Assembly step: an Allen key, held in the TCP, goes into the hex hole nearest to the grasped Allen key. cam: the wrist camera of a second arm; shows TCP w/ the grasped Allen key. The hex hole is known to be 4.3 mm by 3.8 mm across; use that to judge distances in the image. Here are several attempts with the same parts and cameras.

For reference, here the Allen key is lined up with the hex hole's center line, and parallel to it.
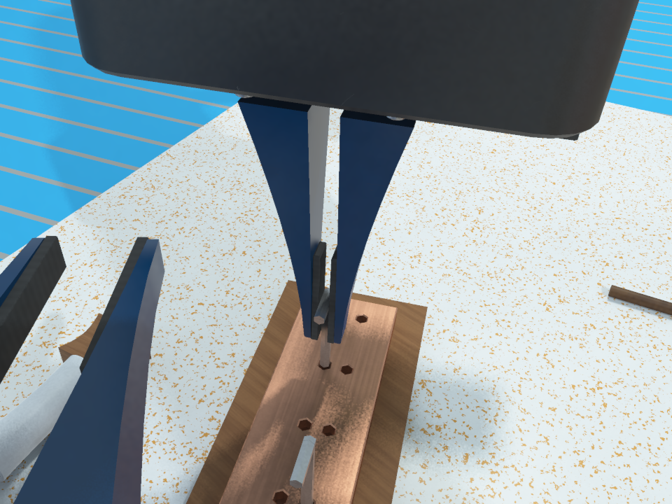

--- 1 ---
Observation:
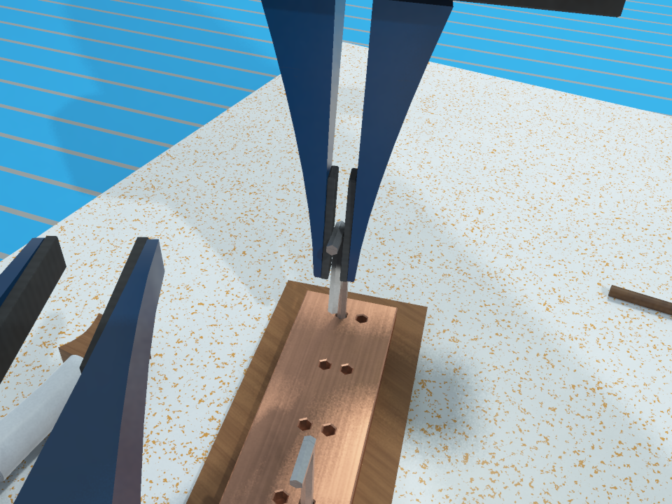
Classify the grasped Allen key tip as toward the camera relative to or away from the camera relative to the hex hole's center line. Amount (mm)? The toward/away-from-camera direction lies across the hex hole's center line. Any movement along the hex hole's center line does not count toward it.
away, 1.5 mm
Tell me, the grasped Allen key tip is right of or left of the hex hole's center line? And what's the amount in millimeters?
right, 1.8 mm
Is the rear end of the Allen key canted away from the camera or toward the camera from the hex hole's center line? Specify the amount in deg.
away, 3°
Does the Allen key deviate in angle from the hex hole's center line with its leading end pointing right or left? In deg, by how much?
left, 1°
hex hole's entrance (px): (324, 364)
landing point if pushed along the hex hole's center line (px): (330, 361)
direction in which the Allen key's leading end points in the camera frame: [-0.07, 0.81, 0.59]

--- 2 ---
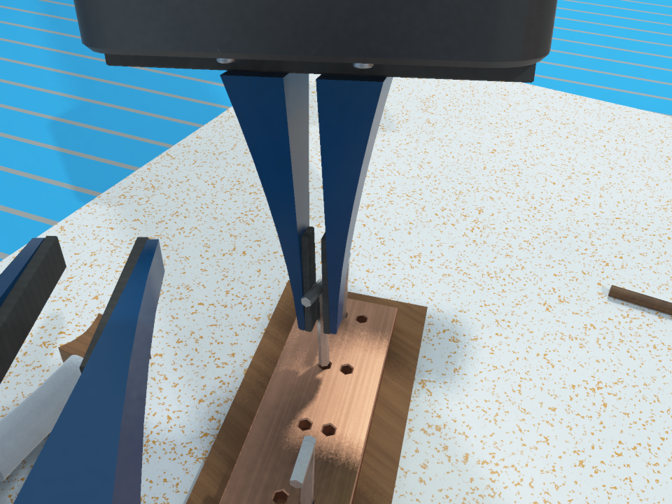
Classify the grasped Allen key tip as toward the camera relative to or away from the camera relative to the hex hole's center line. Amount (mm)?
toward, 0.1 mm
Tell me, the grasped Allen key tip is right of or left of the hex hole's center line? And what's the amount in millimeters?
left, 0.3 mm
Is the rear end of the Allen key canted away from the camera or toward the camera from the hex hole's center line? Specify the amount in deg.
away, 10°
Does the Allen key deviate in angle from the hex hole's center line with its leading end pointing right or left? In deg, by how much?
right, 3°
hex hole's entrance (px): (324, 364)
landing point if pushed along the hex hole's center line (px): (324, 364)
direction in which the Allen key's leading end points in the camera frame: [0.01, 0.88, 0.48]

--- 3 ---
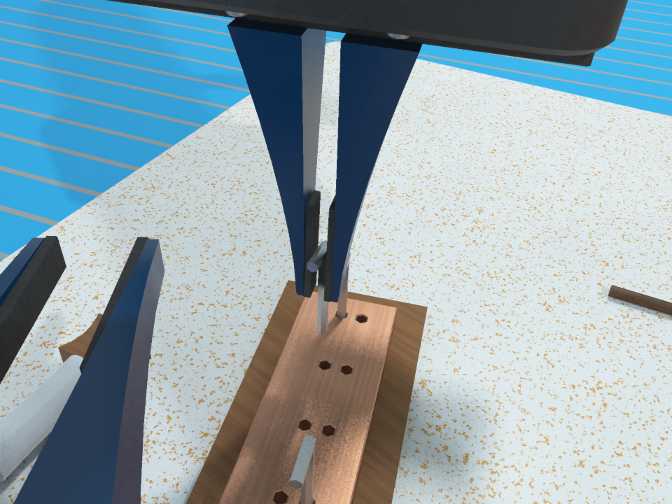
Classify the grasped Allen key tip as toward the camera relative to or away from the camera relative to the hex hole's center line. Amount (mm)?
toward, 0.4 mm
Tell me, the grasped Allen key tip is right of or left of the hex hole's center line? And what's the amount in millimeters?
left, 1.3 mm
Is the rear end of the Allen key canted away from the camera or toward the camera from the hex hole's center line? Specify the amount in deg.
away, 7°
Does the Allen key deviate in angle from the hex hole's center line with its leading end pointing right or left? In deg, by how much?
right, 1°
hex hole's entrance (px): (324, 364)
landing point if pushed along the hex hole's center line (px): (320, 365)
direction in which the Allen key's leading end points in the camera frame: [-0.03, 0.85, 0.53]
